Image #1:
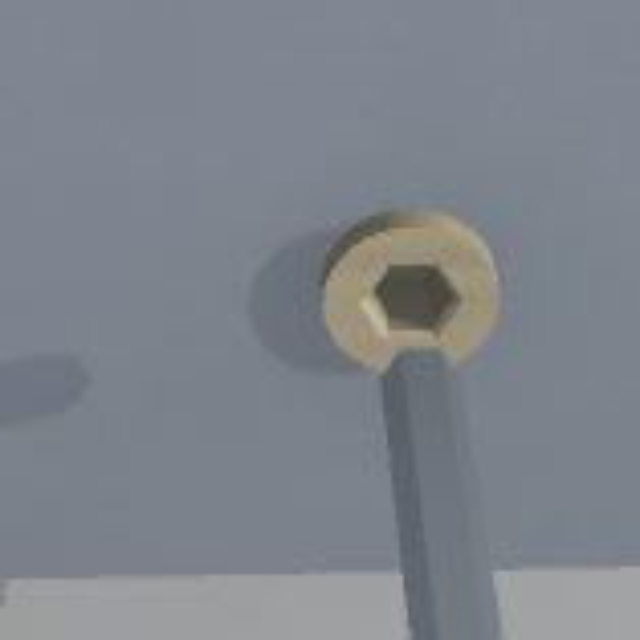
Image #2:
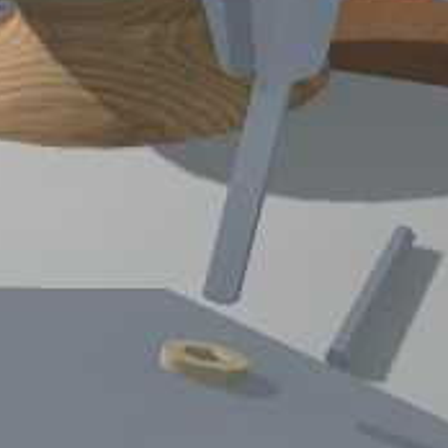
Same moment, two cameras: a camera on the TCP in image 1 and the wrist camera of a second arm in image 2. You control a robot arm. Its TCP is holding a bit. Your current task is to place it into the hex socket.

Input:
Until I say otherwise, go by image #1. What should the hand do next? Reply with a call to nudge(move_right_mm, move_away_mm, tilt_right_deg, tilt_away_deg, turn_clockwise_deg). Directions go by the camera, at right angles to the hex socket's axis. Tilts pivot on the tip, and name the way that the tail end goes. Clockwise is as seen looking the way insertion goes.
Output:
nudge(0.1, 0.2, 0, 0, 0)
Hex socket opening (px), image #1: (411, 302)
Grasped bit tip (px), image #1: (419, 375)
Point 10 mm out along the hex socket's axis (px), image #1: (423, 388)
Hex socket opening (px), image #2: (206, 354)
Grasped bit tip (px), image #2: (220, 299)
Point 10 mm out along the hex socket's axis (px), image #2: (222, 291)
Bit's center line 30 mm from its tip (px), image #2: (268, 106)
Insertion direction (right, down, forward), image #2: [-0.25, 0.96, 0.11]
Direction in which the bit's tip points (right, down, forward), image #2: [-0.26, 0.96, 0.12]
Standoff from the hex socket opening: 9 mm
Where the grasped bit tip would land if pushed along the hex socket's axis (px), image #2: (206, 354)
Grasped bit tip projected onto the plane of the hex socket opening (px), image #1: (409, 300)
